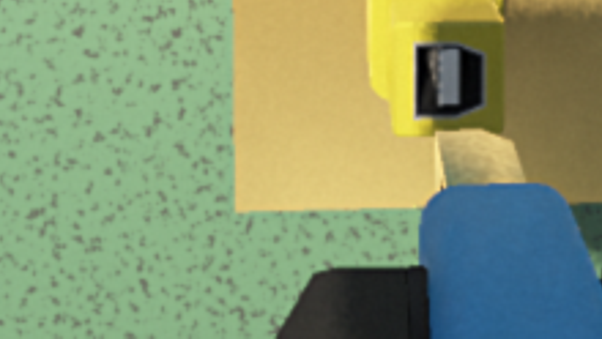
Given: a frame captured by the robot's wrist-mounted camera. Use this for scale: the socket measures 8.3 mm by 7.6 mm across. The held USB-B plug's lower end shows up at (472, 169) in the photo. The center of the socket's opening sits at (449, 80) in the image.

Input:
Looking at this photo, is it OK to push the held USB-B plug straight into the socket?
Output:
Yes. It's lined up and straight, so push it straight in.
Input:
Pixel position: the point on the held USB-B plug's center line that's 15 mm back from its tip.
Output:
(500, 275)
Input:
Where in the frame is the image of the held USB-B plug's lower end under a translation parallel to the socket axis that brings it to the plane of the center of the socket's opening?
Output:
(449, 80)
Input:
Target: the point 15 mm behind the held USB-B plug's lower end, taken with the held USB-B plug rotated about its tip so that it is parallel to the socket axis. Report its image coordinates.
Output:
(500, 275)
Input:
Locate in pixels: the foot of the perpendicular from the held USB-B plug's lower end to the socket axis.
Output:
(472, 170)
